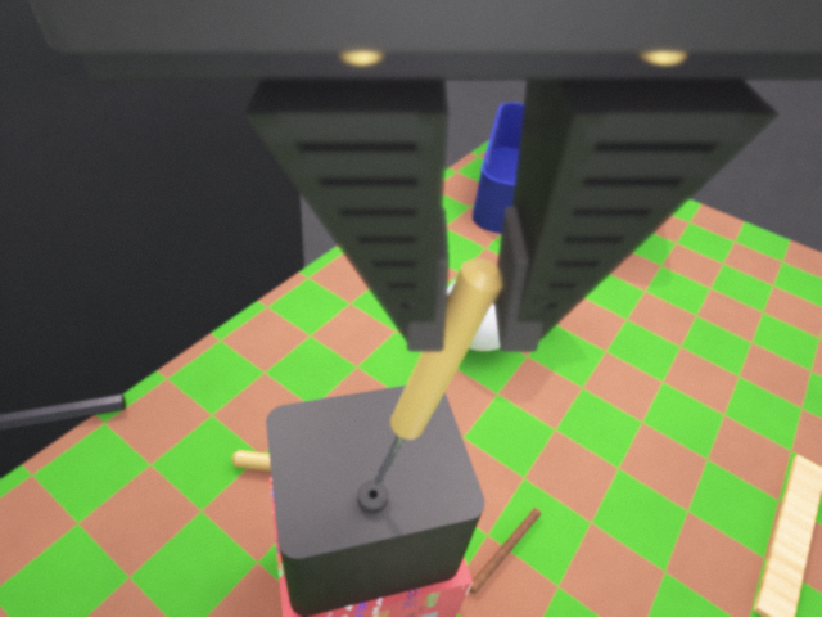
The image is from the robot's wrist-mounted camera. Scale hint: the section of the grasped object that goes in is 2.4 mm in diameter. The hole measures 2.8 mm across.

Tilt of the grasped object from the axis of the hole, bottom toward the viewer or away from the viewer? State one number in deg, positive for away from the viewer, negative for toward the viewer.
-1.2
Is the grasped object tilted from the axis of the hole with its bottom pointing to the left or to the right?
left
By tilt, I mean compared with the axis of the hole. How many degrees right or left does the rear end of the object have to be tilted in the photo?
11.1° left.
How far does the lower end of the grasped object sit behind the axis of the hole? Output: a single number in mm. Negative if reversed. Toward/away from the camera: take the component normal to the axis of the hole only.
1.5
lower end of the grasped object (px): (376, 484)
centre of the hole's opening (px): (373, 494)
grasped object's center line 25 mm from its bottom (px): (399, 438)
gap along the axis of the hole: 2.7 mm
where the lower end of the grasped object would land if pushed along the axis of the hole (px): (375, 489)
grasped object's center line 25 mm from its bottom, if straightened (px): (380, 437)
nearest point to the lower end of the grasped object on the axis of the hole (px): (373, 489)
